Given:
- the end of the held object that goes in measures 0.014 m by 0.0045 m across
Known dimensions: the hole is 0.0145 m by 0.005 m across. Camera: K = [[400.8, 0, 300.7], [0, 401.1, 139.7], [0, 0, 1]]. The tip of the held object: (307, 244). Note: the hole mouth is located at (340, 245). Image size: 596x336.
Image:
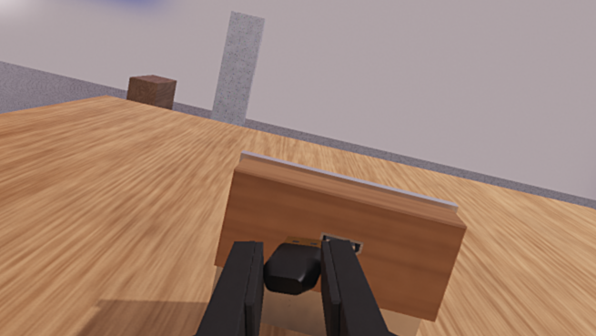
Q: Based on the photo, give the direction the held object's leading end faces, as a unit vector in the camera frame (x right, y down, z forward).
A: [0.24, -0.14, 0.96]
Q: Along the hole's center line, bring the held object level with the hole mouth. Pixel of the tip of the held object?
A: (309, 228)
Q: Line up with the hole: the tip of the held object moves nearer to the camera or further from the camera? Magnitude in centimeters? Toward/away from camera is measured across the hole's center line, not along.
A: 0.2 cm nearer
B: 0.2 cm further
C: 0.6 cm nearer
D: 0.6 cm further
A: D
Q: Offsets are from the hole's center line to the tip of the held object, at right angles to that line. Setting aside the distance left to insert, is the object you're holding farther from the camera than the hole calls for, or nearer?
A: Nearer
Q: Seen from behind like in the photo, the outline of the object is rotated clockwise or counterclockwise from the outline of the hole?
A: counterclockwise
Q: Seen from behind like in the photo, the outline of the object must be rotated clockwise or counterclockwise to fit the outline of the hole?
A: clockwise
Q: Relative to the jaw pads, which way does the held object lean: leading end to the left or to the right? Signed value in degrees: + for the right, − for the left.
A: 15
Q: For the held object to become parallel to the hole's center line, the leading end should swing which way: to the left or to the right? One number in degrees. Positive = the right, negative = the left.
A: -10
